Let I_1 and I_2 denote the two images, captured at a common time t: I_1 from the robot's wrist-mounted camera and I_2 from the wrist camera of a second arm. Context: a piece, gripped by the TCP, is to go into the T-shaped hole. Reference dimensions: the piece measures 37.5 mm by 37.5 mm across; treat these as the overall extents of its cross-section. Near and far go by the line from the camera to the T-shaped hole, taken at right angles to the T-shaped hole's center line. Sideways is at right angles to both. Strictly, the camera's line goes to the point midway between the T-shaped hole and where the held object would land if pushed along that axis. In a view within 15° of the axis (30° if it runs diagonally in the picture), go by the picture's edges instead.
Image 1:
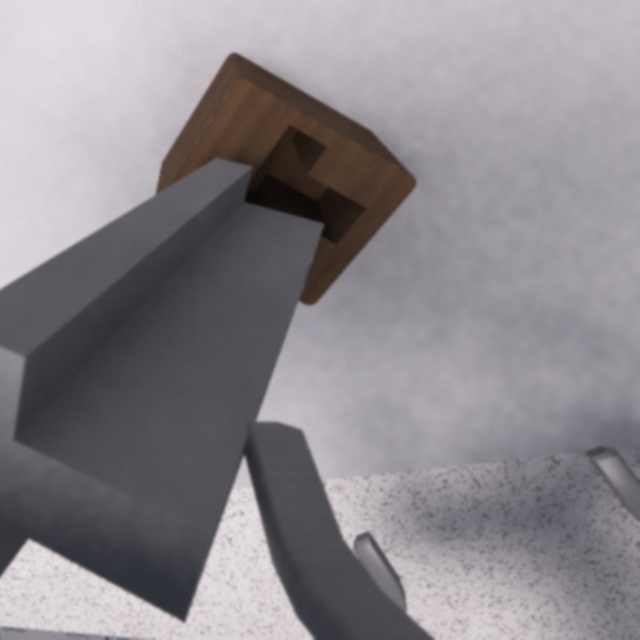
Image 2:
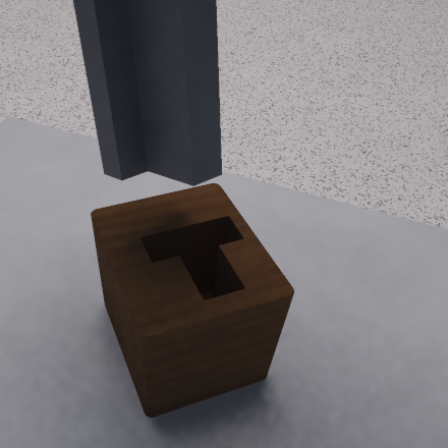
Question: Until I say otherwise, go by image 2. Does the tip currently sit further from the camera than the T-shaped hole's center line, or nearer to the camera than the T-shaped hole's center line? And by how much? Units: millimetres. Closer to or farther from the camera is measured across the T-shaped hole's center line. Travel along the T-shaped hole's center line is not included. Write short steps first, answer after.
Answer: Image 2: tip at [173, 169], T-shaped hole at [203, 258]
Image 1: tip at [258, 227], T-shaped hole at [303, 199]
Let g be the gap along the axis, d the offset away from image 2's camera, and s the offset to the right in image 2
s ≈ -13.6 mm
In image 2 it looks 31.7 mm out along the axis: 0.71 g + 0.7 d + 0.04 s = 31.7
In image 1 it looks 3.3 mm out along the axis: 0.39 g - 0.9 d - 0.19 s = 3.3
Solving: g = 32.4 mm, d = 13.2 mm
Answer: 13.2 mm further
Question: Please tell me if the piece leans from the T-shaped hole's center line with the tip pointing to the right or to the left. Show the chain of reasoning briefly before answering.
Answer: Tip at [173, 169]
30 mm back along its center line: [165, 82]
If it were straight, that would be at [174, 90]
The difference has a component of 11.0 px to the left
At about 3.03 px/mm, that's 11.0 / 3.03 = 3.6 mm
Its back end leans asin(3.6 / 30) = 7° that way, so its tip points to the right
Answer: Right
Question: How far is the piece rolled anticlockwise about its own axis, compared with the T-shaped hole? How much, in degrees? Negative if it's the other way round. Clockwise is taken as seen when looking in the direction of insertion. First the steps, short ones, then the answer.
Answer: Across its tip, its midline runs from [133, 184] to [209, 156]
Matched to the T-shaped hole, that would run from [125, 180] to [219, 160]
So it's rolled about 20° anticlockwise
Answer: 20
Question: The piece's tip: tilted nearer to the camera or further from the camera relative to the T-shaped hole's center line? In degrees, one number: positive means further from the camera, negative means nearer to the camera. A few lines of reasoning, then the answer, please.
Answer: If it were straight, the piece would be seen about 55° from end-on
It's seen about 71° from end-on
Its back end leans 71 - 55 = 16° further from the camera, so its tip points nearer to the camera
Answer: -16
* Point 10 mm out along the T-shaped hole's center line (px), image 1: [307, 210]
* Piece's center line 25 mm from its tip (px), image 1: [243, 248]
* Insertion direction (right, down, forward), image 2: [-0.01, 0.63, 0.77]
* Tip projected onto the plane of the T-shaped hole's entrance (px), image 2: [172, 234]
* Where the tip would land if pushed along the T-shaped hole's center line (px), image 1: [252, 192]
